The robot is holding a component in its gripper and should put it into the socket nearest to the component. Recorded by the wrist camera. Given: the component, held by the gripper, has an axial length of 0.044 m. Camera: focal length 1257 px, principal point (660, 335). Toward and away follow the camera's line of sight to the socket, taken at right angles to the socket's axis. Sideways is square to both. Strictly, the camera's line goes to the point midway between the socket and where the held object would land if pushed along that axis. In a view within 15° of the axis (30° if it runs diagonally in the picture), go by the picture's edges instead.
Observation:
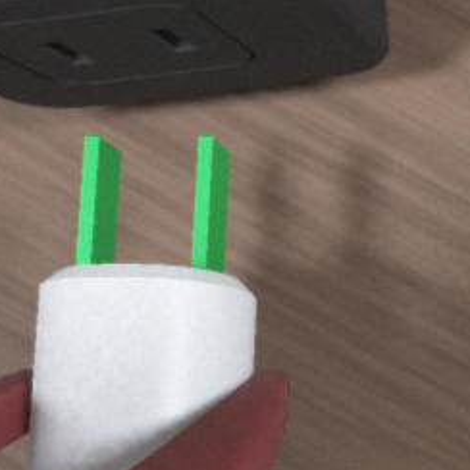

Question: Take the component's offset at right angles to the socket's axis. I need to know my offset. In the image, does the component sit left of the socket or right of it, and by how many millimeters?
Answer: Right of it, 4.0 mm

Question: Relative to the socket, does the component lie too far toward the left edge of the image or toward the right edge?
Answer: It lies too far toward the right edge.

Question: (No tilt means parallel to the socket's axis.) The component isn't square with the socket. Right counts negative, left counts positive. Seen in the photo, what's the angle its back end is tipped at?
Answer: 6°

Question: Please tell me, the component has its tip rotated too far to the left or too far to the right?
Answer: Too far to the right.

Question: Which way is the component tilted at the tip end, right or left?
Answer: Right
